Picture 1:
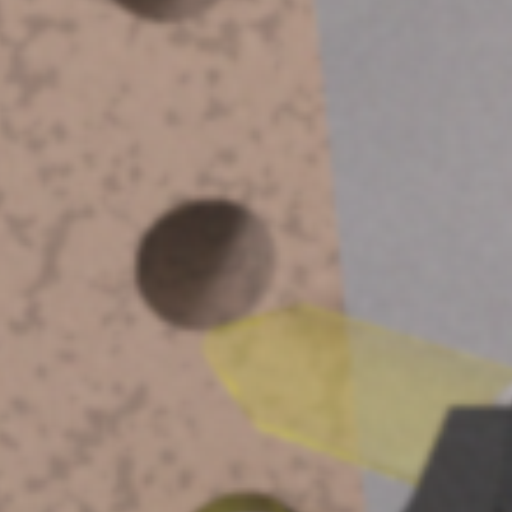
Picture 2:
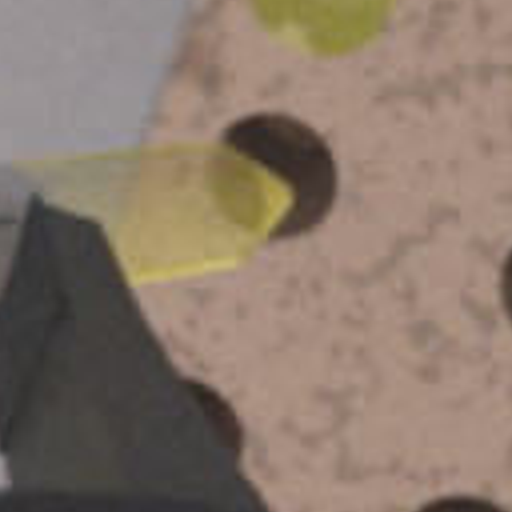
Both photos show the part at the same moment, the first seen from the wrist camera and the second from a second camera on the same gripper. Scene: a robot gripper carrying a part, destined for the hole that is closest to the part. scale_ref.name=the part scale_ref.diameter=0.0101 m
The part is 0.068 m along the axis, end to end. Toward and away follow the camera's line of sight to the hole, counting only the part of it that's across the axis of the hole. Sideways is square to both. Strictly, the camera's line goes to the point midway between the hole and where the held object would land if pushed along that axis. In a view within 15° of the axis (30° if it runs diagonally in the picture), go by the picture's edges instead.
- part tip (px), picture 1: (214, 343)
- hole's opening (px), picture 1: (205, 264)
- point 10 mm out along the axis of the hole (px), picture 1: (226, 304)
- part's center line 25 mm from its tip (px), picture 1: (434, 417)
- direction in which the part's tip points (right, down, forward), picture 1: [-0.76, -0.16, 0.63]
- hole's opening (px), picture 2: (271, 176)
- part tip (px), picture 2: (279, 195)
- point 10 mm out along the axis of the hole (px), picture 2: (255, 209)
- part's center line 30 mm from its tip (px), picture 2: (42, 227)
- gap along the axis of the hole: 11.5 mm
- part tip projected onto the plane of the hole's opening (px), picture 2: (296, 157)
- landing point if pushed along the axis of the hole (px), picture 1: (191, 295)
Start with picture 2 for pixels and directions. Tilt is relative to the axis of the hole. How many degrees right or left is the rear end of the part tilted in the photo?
29.1° left.
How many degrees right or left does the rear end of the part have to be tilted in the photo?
29.1° right.
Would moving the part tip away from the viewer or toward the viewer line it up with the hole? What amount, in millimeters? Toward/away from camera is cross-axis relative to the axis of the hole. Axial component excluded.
away, 2.6 mm
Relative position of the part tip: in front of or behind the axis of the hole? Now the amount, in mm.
in front, 2.6 mm
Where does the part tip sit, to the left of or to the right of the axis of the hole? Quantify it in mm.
right, 1.3 mm
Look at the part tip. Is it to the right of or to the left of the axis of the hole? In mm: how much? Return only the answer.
right, 1.3 mm
